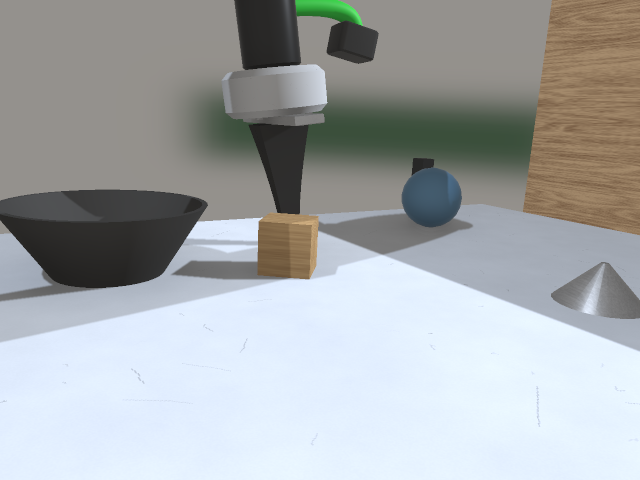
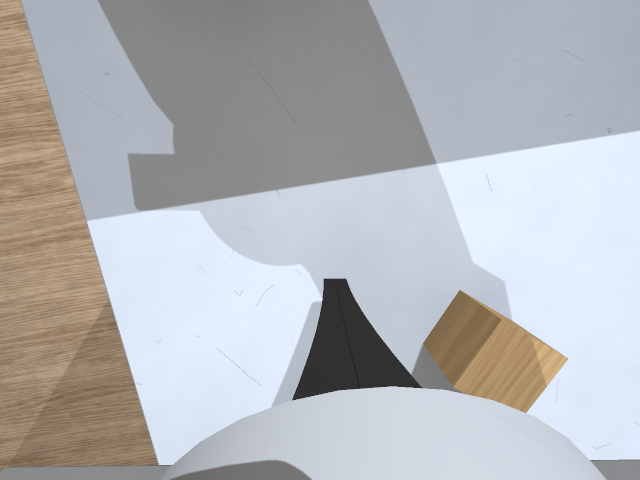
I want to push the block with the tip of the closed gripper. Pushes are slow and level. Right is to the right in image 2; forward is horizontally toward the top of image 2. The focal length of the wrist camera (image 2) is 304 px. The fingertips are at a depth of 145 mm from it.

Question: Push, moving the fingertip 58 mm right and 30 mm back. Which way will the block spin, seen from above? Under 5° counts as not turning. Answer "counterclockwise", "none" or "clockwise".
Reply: counterclockwise

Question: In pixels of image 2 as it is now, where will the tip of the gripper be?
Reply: (451, 345)

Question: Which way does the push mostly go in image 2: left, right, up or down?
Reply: right
